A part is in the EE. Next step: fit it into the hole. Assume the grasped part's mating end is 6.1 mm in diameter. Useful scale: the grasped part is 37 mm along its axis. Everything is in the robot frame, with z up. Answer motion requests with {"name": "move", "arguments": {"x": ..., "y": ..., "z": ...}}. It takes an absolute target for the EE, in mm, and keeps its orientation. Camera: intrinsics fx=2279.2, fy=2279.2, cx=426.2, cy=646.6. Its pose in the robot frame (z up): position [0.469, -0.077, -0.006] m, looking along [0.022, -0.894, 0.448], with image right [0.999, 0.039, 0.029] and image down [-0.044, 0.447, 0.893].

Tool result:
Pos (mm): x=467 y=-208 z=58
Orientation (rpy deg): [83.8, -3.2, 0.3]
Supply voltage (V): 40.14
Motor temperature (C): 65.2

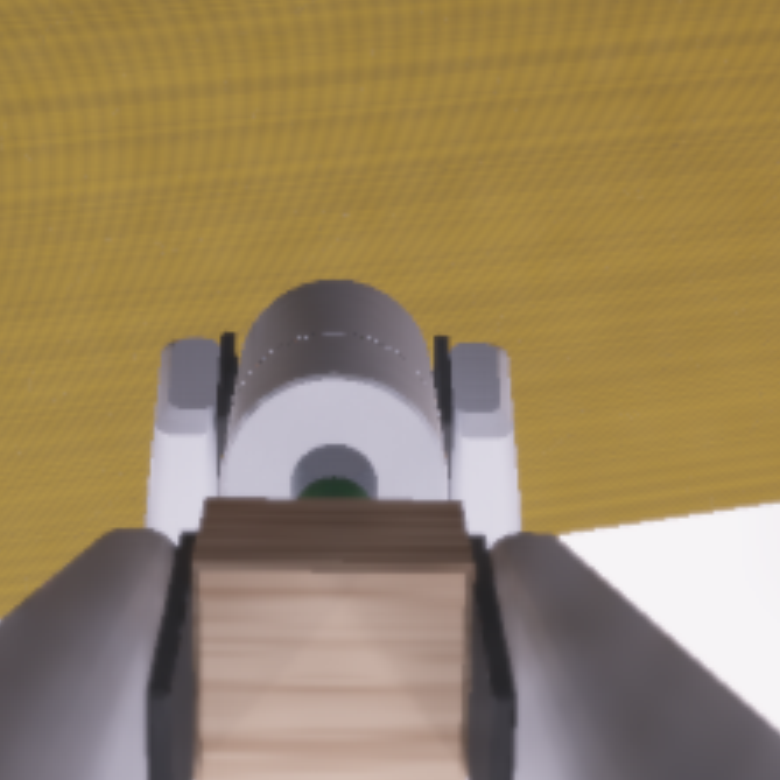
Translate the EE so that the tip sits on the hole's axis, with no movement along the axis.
{"name": "move", "arguments": {"x": 467, "y": -208, "z": 58}}
